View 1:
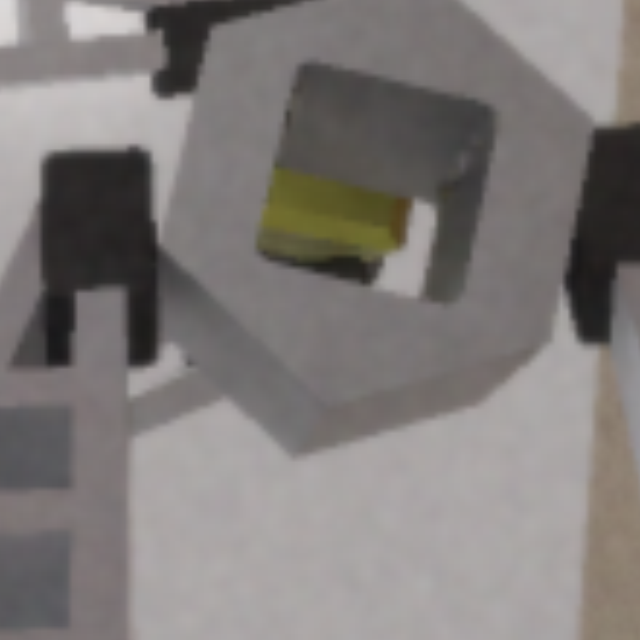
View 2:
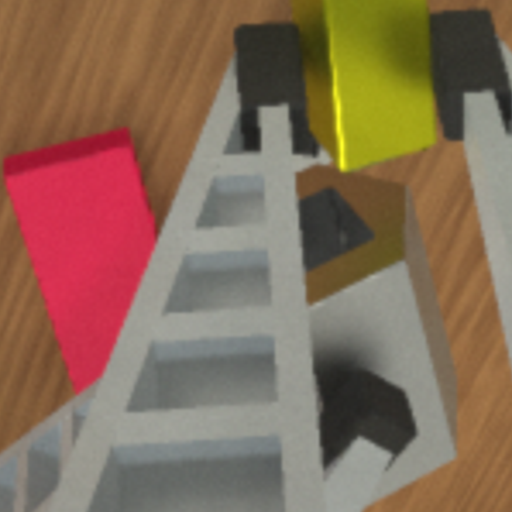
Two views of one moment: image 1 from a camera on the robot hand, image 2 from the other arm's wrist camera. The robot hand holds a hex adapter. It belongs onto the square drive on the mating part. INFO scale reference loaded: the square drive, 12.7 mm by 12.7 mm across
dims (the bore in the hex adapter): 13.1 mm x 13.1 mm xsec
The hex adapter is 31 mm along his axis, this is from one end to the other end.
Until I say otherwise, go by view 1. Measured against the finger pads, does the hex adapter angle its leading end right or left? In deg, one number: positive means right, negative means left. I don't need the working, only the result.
-2

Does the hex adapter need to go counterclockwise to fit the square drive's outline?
Yes

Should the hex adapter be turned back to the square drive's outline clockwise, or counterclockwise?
counterclockwise

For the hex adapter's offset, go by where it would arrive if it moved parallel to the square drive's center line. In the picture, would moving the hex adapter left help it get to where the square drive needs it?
No

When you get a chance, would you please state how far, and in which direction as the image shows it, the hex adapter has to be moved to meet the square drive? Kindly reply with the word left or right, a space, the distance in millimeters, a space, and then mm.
right 1.8 mm

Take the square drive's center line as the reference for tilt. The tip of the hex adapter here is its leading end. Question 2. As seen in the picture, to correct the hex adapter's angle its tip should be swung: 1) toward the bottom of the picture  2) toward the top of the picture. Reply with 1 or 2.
2

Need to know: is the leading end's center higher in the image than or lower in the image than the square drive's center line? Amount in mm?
9.1 mm lower

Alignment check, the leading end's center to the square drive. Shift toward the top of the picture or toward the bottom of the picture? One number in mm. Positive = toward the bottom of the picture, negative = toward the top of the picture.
-9.1

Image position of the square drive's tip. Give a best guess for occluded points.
[341, 158]

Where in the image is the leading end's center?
[334, 269]

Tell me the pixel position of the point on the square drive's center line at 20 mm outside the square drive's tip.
[372, 135]

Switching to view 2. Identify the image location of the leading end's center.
[307, 232]

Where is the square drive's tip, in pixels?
[370, 141]

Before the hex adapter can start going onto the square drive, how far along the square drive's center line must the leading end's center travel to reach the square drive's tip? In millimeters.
10.3 mm

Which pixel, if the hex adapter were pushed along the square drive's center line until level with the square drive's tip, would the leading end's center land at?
[299, 162]

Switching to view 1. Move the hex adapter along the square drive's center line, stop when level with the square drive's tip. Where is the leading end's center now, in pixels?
[321, 274]
